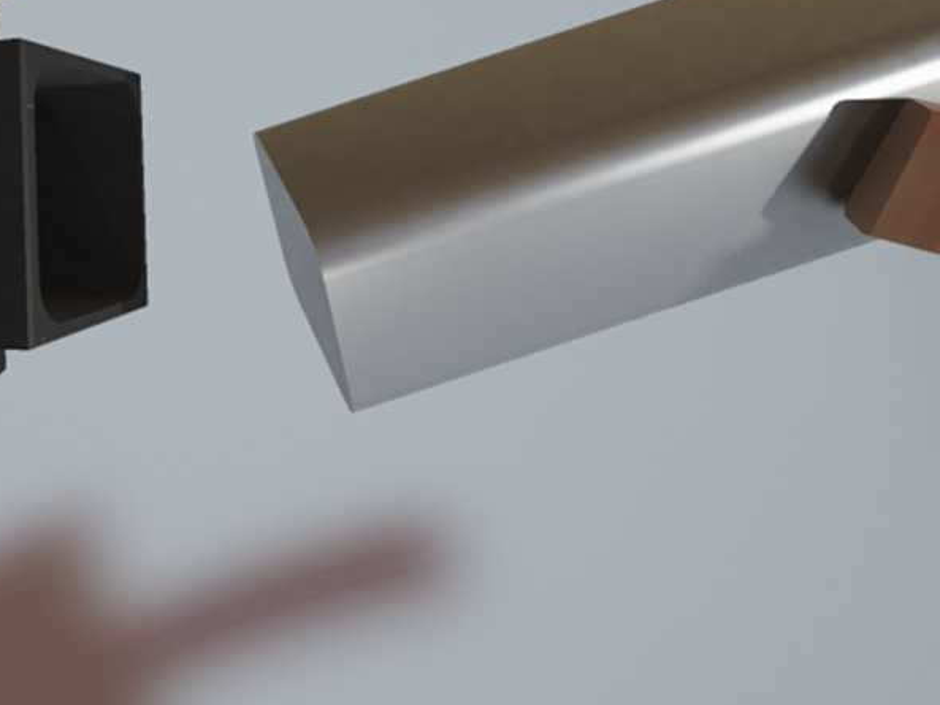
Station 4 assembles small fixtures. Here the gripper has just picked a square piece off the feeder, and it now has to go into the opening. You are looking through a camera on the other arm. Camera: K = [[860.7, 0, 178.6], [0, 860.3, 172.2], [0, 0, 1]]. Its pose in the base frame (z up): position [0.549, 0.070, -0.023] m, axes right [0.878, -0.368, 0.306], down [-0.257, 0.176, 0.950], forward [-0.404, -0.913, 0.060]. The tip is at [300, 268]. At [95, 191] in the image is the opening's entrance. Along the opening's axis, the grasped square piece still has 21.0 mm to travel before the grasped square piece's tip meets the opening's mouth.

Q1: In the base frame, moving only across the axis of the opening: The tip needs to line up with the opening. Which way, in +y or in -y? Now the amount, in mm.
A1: +y, 8 mm
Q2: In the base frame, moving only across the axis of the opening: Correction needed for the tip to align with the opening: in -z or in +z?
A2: -z
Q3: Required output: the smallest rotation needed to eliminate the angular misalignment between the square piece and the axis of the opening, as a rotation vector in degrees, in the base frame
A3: [-6, -13, 22]
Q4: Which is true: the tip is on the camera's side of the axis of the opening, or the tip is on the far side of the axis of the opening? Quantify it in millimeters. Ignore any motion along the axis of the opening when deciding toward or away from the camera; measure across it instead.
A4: Far side, 10 mm
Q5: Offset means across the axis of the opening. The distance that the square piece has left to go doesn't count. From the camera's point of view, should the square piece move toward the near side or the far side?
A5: Toward the near side.
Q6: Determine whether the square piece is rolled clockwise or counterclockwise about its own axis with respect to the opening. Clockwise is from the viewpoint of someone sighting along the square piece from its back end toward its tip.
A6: Counterclockwise
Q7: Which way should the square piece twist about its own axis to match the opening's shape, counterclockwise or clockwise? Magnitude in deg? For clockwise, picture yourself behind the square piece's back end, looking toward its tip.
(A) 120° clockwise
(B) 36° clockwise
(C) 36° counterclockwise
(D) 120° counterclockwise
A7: B
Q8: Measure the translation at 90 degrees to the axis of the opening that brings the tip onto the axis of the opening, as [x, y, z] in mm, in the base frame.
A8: [2.9, 7.5, -10.7]
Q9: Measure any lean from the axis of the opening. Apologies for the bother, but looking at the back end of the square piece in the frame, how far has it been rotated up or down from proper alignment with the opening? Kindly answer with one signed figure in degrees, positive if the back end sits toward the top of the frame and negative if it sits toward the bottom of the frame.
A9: +17°
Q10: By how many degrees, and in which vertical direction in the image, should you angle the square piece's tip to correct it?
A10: 17° up
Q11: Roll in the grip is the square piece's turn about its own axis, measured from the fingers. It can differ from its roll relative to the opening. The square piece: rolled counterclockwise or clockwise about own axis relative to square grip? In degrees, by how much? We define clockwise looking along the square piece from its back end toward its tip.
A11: Counterclockwise, 19°
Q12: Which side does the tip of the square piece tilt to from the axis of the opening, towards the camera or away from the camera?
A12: Towards
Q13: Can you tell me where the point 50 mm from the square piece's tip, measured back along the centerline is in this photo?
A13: [715, 131]
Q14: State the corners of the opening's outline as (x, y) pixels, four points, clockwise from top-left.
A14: [32, 57], [137, 84], [144, 295], [40, 330]
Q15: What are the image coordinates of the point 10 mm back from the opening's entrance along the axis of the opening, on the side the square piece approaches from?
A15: [179, 188]
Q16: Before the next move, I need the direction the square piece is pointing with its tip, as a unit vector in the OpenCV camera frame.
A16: [-0.95, 0.31, -0.01]
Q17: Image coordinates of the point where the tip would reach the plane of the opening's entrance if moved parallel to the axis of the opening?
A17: [130, 267]
